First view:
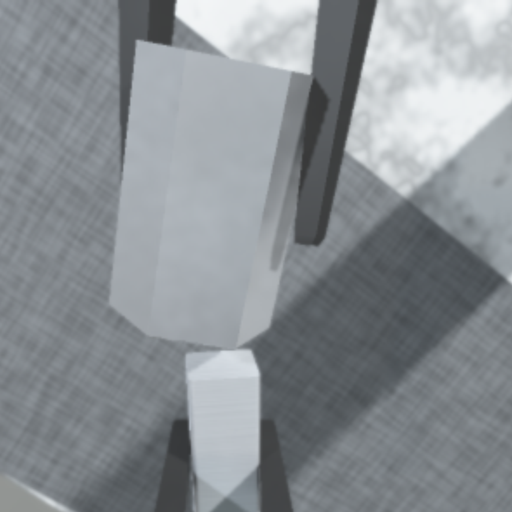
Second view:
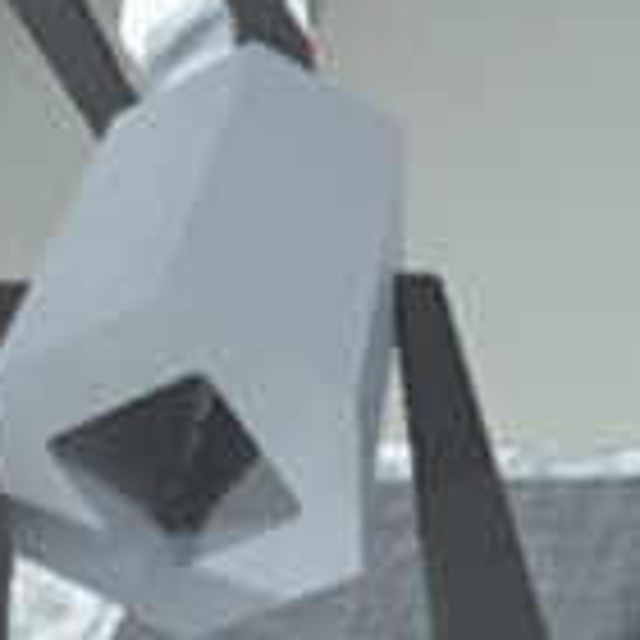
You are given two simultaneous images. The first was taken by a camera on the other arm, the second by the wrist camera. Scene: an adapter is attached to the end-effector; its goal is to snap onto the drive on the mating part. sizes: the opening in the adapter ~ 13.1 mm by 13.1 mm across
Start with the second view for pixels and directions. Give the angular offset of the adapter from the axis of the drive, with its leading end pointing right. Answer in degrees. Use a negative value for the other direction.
10
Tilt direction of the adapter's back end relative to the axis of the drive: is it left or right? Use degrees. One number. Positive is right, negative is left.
-10
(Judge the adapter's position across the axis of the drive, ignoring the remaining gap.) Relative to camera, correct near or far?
Far
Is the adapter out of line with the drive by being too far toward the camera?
Yes
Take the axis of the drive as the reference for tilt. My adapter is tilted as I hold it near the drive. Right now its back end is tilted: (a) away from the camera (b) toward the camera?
a
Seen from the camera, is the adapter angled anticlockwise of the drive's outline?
No
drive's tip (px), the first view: [221, 364]
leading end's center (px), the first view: [190, 317]
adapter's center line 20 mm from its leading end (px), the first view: [209, 201]
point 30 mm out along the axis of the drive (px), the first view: [216, 196]
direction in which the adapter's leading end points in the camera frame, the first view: [-0.18, 0.87, 0.46]
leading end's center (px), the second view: [262, 193]
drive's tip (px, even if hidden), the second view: [221, 198]
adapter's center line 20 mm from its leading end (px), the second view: [224, 315]
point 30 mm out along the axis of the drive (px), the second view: [224, 347]
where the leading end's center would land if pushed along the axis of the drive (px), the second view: [258, 151]
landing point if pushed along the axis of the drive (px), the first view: [192, 370]
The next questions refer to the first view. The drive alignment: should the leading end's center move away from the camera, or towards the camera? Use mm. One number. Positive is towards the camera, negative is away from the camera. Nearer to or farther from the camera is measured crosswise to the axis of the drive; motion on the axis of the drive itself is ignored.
-2.2
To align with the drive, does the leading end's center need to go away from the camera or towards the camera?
away
